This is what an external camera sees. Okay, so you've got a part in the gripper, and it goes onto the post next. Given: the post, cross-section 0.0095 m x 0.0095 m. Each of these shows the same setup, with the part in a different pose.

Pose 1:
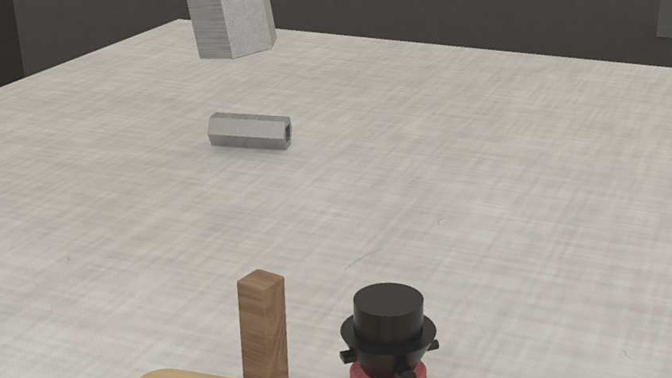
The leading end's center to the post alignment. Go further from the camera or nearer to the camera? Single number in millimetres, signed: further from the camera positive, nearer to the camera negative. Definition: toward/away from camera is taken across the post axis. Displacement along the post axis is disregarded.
-1.7
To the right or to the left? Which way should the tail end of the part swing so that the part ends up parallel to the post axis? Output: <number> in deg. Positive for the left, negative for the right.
-8
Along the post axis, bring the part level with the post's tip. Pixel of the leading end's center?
(252, 277)

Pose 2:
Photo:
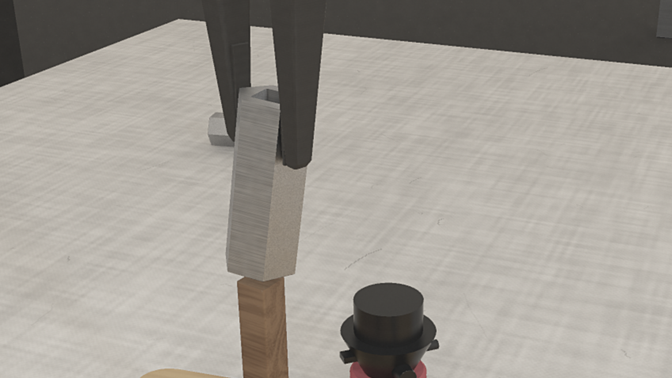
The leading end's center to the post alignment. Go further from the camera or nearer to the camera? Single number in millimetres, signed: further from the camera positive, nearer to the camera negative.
0.0
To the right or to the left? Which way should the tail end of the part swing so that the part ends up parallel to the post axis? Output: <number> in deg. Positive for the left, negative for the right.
+8
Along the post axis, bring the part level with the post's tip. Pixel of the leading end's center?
(260, 279)

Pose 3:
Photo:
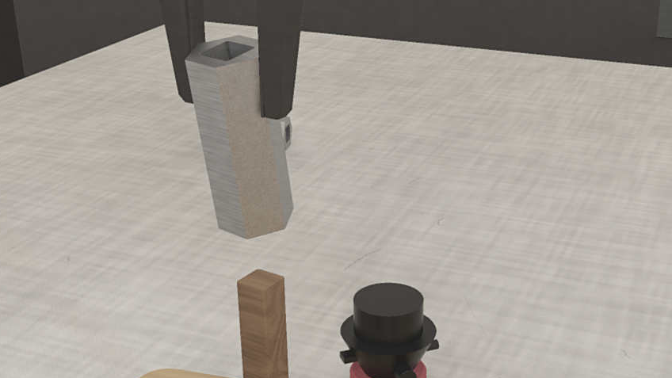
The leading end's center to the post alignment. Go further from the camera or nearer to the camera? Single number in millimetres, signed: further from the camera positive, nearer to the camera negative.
+0.1
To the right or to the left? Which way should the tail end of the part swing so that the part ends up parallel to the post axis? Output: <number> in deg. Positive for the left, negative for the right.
-6
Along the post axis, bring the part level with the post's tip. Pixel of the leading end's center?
(260, 279)

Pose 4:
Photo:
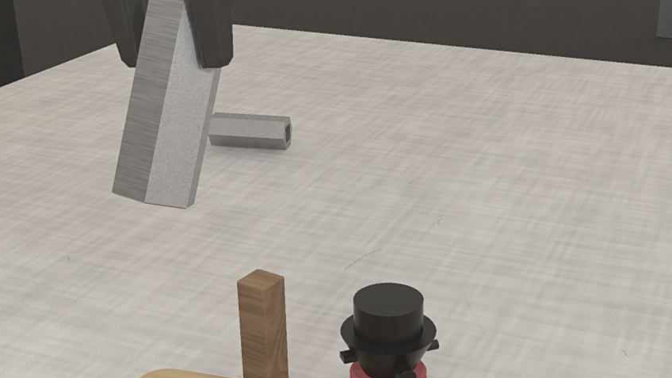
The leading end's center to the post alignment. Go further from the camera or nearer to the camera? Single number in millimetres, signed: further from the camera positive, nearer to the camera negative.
+14.1
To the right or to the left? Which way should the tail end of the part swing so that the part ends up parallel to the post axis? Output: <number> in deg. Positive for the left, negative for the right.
+16
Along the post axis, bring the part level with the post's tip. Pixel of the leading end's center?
(165, 313)

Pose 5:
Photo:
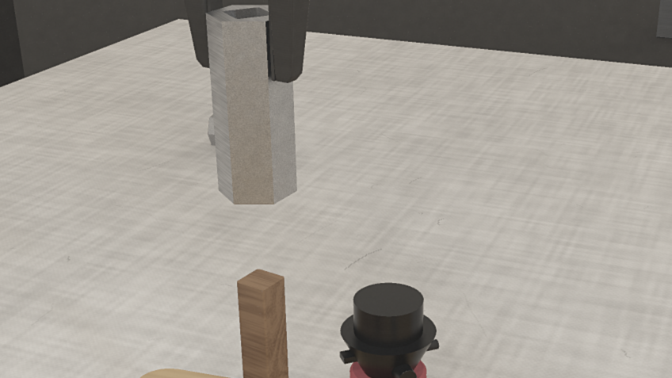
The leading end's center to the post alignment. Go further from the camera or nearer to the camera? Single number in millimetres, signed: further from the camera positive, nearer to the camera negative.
-2.7
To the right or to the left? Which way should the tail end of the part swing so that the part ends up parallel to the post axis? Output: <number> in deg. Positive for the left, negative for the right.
0
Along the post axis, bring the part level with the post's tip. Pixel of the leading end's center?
(262, 274)

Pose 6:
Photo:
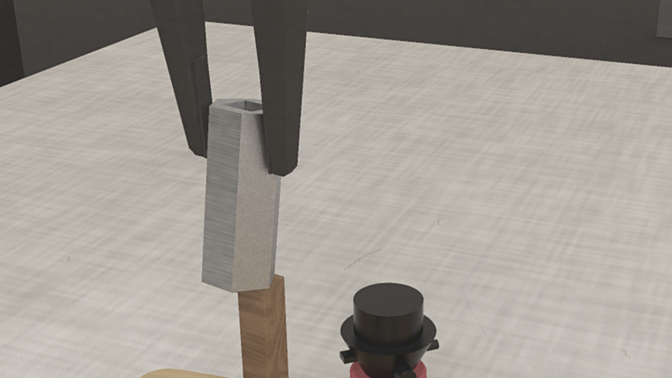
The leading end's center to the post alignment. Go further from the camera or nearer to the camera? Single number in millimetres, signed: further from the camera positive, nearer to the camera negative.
+2.1
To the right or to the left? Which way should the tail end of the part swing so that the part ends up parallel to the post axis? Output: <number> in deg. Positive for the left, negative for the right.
+6
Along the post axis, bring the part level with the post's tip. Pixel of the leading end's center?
(238, 284)

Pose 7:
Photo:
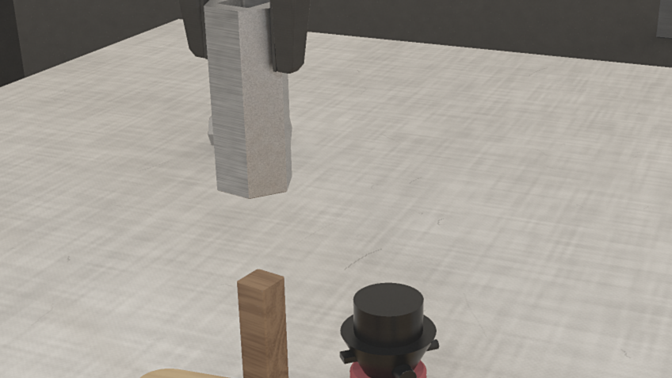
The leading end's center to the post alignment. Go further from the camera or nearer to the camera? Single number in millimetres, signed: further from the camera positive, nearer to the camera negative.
0.0
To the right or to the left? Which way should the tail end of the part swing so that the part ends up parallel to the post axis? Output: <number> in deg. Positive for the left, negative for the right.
0
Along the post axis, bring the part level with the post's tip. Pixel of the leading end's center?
(260, 279)

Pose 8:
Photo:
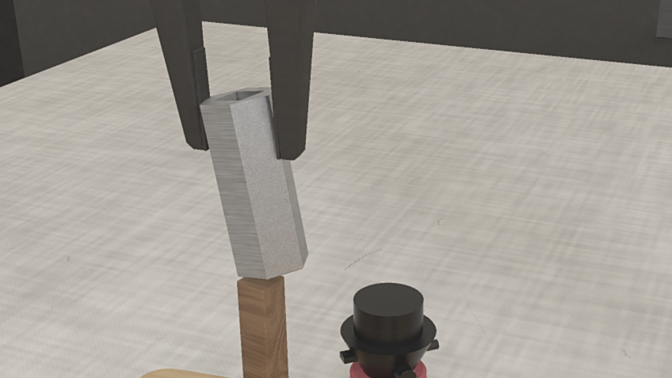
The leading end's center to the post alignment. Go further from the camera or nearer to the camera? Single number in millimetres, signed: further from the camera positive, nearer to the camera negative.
-0.7
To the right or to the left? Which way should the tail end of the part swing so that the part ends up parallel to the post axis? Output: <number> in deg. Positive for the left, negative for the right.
-8
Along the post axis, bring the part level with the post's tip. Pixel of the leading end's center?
(274, 277)
